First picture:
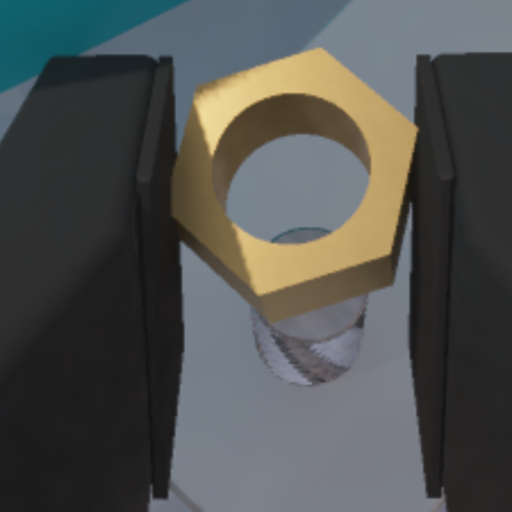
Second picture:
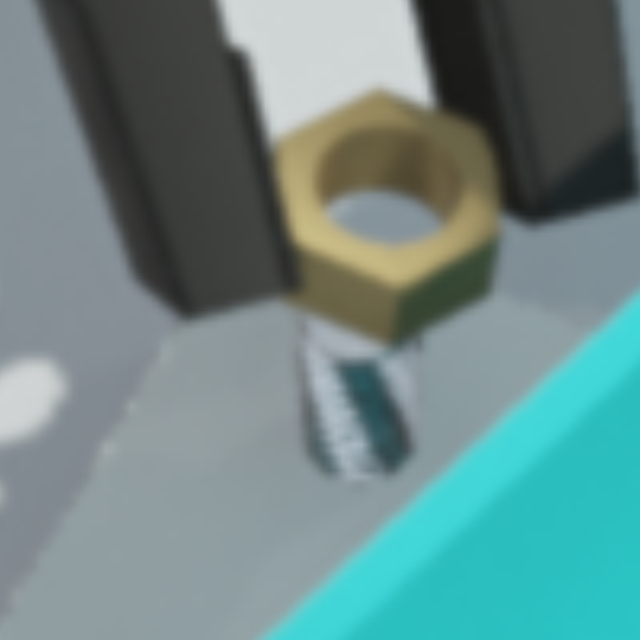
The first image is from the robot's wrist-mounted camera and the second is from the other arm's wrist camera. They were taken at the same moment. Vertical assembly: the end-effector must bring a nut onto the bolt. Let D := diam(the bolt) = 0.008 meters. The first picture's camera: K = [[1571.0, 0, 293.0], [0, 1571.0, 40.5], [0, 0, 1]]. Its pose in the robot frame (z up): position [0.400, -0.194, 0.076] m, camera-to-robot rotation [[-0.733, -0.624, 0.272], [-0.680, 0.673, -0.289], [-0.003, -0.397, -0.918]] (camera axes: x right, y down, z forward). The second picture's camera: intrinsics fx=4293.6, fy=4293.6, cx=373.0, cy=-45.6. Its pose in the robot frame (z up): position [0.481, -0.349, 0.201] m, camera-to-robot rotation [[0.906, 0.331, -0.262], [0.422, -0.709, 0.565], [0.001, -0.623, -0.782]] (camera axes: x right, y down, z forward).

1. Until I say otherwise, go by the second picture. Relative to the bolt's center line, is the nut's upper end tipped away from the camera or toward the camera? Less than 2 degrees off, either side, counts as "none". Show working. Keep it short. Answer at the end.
If it were straight, the nut would be seen about 35° from end-on
It's seen about 36° from end-on
Its upper end leans 36 - 35 = 1° away from the camera, so its leading end points toward the camera
So: none

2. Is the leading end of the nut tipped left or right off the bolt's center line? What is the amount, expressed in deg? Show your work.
Leading end at (379, 251)
10 mm back along its center line: (393, 151)
If it were straight, that would be at (379, 154)
The difference has a component of 13.6 px right
At about 17.05 px/mm, that's 13.6 / 17.05 = 0.8 mm
Its upper end leans asin(0.8 / 10) = 5° that way, so its leading end points left
So: left, 5 degrees

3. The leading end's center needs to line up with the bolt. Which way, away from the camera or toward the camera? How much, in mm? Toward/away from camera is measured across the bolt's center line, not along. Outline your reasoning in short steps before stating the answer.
The second picture: leading end at (379, 251), bolt at (359, 309)
The first picture: leading end at (300, 204), bolt at (309, 283)
Let g be the gap along the axis, d the offset away from the second picture's camera, and s the offset to the right in the second picture
s ≈ 1.2 mm
In the second picture it looks 3.5 mm out along the axis: 0.56 g + 0.83 d = 3.5
In the first picture it looks 4.6 mm out along the axis: 0.25 g - 0.93 d + 0.27 s = 4.6
Solving: g = 9.3 mm, d = -2.1 mm
So: away, 2.1 mm

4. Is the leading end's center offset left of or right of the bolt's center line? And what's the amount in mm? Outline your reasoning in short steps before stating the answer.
Leading end at (379, 251), bolt at (359, 309)
Gap along the axis ≈ 9.4 mm
Pushed straight on, it lands at (379, 337)
Its miss has a component of 19.7 px right
Scale that way ≈ 16.04 px/mm
Offset = 19.7 / 16.04 = 1.2 mm
So: right, 1.2 mm

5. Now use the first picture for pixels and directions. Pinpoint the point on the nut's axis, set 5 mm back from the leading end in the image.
(293, 177)

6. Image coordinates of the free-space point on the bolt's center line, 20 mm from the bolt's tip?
(311, 186)

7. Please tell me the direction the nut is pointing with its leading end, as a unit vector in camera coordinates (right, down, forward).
[0.09, 0.40, 0.91]

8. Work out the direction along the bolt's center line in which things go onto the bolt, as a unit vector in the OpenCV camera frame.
[0.00, 0.40, 0.92]

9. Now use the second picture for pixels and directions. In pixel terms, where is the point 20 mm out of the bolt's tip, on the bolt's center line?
(358, 120)

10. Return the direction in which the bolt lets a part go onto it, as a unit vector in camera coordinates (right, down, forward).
[0.00, 0.62, 0.78]

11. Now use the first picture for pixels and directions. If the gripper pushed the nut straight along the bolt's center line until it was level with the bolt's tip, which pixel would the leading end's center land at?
(300, 248)

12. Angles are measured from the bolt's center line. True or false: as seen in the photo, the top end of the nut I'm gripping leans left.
True

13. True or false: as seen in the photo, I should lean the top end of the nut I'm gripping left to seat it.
False

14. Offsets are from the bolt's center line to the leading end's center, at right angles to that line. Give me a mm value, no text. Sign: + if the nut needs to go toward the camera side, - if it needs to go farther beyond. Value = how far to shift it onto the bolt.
2.3
